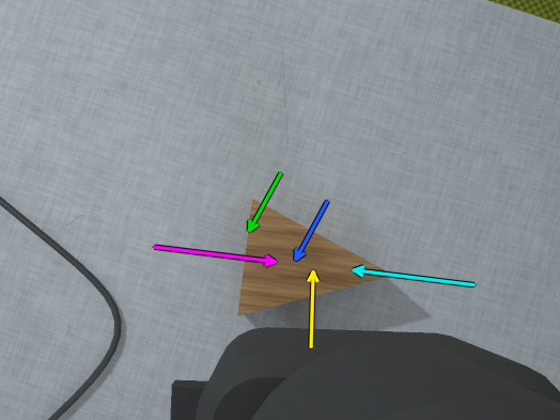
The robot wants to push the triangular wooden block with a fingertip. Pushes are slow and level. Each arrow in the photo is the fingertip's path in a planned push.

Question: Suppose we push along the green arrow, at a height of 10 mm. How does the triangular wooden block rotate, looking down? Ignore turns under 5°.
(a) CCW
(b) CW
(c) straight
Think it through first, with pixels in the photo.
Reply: The push goes from (280, 173) to (249, 230).
In the photo, it goes mostly down.
The center of mass is at (293, 262).
The push's line passes left of the center of mass.
Pushing down, left of the center of mass, turns it counterclockwise.
Answer: a
